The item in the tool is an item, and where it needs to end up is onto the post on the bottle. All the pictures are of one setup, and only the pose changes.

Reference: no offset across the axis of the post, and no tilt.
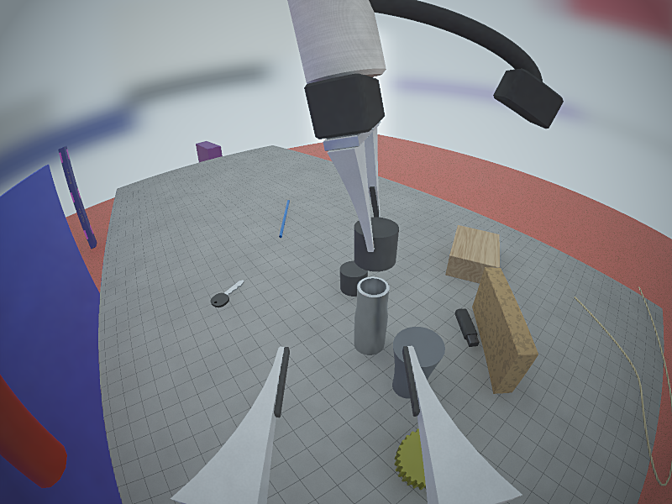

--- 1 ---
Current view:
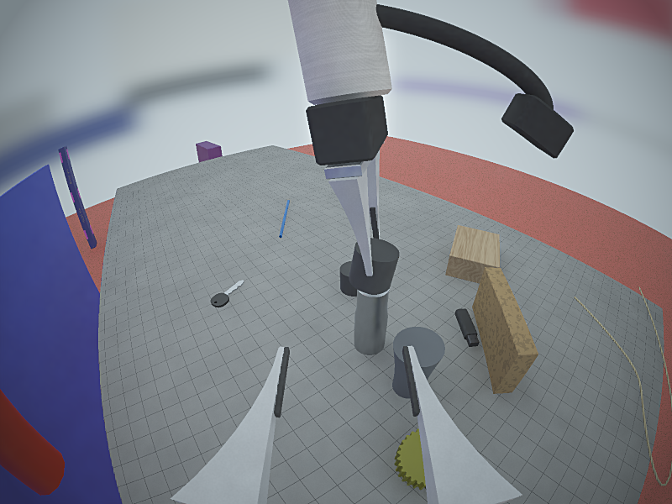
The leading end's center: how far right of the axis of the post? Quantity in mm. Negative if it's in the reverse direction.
-3.1
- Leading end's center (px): (369, 280)
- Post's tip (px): (373, 286)

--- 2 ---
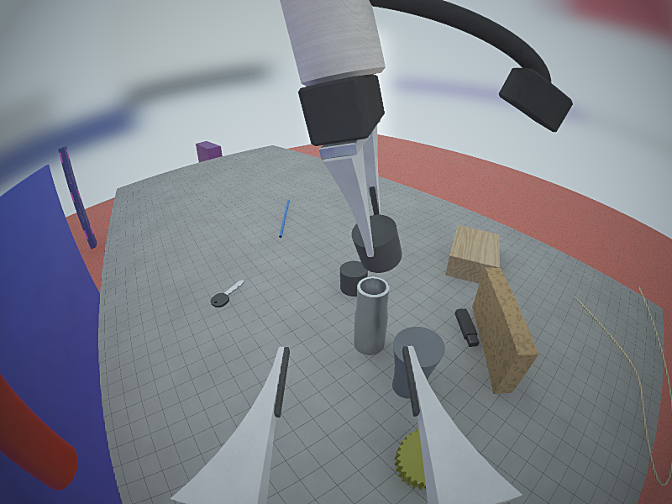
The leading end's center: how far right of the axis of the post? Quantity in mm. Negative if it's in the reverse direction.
4.8
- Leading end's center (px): (381, 256)
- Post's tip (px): (373, 286)

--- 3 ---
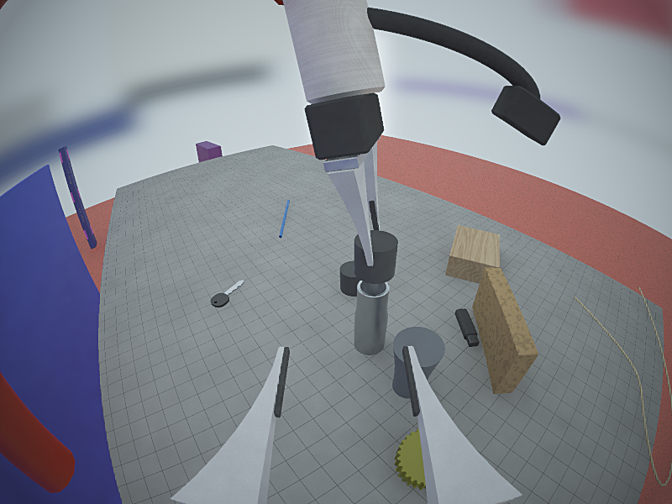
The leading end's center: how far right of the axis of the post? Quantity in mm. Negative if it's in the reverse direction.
0.0
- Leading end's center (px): (374, 271)
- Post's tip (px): (373, 286)
